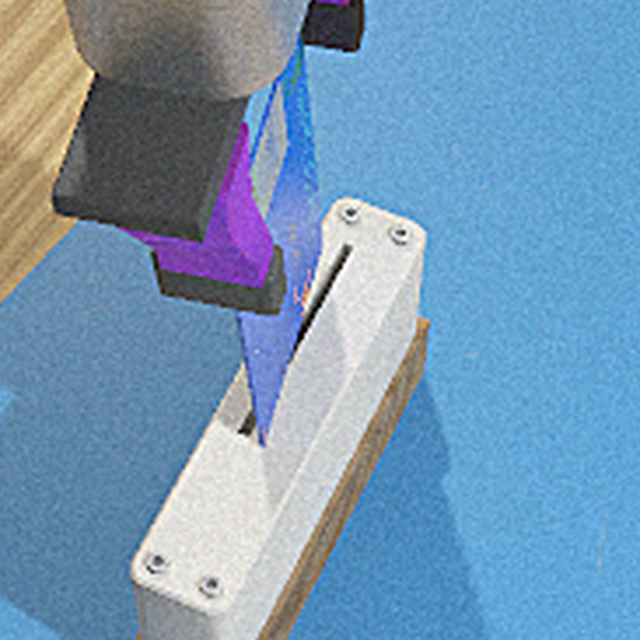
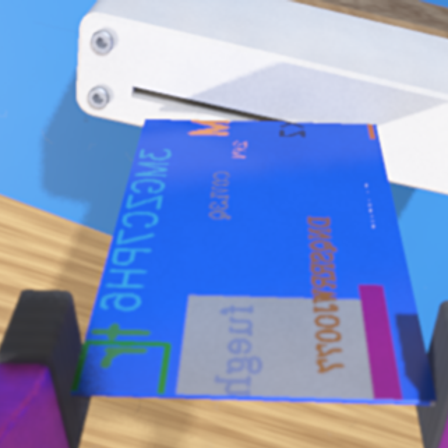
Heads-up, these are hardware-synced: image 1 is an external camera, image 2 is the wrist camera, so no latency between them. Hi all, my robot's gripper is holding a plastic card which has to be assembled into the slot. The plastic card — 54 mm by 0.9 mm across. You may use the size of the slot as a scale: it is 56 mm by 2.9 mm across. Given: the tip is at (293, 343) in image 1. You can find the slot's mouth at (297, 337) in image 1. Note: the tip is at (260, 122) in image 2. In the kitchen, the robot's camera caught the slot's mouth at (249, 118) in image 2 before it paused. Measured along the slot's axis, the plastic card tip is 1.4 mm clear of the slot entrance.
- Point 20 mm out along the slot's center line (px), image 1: (297, 290)
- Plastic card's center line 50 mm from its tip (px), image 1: (276, 226)
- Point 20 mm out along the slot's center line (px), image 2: (242, 156)
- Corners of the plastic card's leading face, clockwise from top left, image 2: (150, 118), (370, 123), (370, 127), (151, 121)
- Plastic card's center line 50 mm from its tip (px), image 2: (257, 251)
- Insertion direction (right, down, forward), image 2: [0.07, -0.64, 0.76]
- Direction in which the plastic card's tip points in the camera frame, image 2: [0.02, -0.69, 0.73]
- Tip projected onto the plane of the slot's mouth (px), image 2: (260, 120)
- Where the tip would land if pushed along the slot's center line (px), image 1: (293, 347)
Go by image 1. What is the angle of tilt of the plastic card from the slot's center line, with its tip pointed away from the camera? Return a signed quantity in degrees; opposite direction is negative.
+1.7
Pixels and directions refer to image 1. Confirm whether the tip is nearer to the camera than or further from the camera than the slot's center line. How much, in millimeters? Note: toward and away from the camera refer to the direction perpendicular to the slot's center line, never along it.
Nearer, 2.6 mm
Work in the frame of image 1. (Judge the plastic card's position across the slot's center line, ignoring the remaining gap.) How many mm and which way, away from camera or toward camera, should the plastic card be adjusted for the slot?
2.6 mm away from the camera.
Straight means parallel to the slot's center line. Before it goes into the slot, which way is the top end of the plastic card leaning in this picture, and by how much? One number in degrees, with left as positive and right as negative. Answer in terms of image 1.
4.0°
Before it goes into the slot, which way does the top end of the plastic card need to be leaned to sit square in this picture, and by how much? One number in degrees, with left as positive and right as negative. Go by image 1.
-4.0°
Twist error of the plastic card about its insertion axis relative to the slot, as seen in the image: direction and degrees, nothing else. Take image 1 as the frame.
counterclockwise 10.6°
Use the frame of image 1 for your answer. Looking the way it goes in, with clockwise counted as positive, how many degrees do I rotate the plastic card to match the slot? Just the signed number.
+10.6
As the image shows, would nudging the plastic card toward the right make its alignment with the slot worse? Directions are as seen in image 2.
Yes
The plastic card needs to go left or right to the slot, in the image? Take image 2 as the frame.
Left
